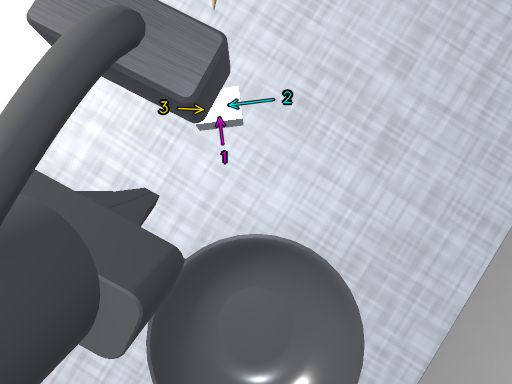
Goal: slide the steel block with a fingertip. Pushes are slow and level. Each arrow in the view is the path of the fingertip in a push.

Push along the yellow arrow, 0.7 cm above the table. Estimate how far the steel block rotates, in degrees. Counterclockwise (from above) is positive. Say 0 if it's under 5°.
0
